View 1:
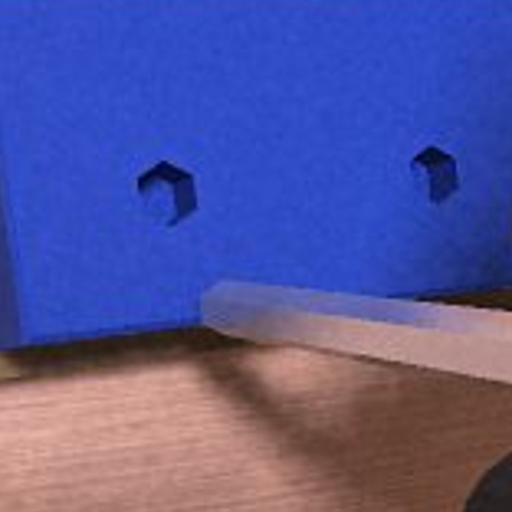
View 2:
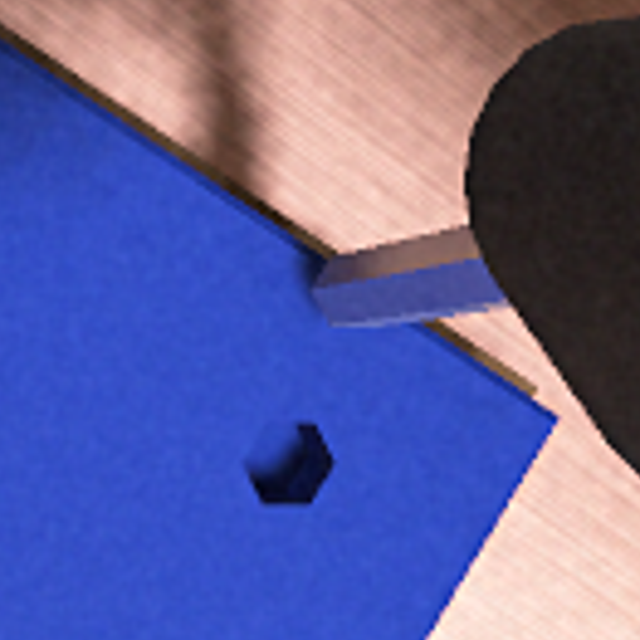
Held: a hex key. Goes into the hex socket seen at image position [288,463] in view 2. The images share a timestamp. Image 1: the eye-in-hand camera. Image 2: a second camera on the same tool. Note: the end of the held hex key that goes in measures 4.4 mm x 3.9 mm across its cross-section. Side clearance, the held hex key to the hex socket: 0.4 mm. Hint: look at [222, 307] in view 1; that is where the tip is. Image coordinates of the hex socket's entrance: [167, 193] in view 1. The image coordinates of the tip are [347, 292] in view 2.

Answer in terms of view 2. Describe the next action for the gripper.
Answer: Swing the hex key's back end 6.7° down in the image, pivoting on its tip. Move the hex key 9.8 mm down in the image. Then slide it straight in.
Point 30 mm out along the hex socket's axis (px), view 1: [323, 128]
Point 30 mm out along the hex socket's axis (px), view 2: [472, 544]
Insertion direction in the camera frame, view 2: [-0.41, 0.04, 0.91]
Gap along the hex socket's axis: 1.2 mm
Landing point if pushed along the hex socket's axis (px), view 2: [341, 291]
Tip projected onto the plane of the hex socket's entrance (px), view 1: [217, 308]

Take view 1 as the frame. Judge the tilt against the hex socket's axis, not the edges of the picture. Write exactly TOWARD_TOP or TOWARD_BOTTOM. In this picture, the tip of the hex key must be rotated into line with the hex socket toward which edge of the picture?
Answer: TOWARD_BOTTOM

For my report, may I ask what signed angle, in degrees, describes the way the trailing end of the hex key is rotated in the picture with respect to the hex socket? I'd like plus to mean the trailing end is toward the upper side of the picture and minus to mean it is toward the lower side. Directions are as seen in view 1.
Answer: -6.8°
